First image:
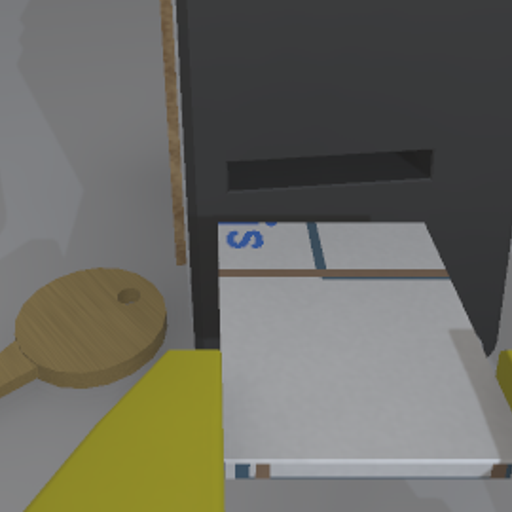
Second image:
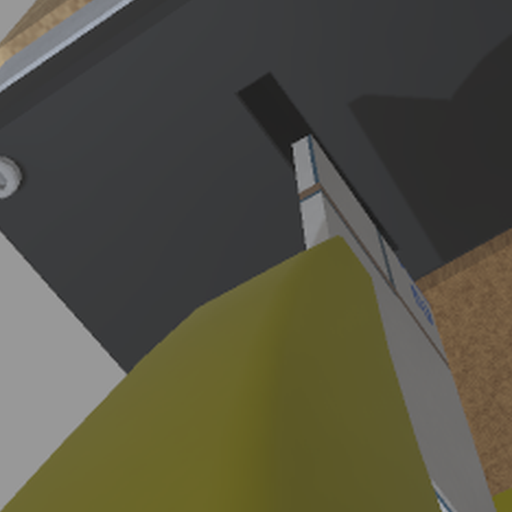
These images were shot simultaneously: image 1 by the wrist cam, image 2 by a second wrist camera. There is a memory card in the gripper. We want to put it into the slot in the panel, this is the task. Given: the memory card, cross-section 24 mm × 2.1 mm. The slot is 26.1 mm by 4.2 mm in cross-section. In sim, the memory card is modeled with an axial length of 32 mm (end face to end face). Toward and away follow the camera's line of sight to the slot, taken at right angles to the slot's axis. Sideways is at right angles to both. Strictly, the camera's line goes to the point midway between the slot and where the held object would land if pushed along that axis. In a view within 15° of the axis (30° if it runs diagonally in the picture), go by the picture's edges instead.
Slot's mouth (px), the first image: x=330, y=171
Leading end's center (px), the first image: x=320, y=229
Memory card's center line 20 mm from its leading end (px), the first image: x=350, y=355
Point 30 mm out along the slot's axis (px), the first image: x=402, y=342
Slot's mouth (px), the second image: x=320, y=174
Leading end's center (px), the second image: x=363, y=226
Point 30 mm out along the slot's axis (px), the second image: x=345, y=359
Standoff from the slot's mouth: 8.7 mm
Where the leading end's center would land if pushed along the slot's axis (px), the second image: x=354, y=183
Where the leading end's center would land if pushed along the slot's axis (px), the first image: x=306, y=189
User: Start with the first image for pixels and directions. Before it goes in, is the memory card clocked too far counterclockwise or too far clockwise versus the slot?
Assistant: clockwise
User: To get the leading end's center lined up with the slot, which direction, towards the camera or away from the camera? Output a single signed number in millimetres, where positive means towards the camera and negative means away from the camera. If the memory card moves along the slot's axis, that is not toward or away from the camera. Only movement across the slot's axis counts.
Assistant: +1.3
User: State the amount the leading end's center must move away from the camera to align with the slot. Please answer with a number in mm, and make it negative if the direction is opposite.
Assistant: -1.3
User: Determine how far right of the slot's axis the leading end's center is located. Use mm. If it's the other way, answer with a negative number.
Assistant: -3.7
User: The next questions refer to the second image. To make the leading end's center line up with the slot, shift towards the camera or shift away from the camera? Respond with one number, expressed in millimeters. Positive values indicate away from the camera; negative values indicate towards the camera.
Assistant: -1.8
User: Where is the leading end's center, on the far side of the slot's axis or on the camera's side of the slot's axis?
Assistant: Far side
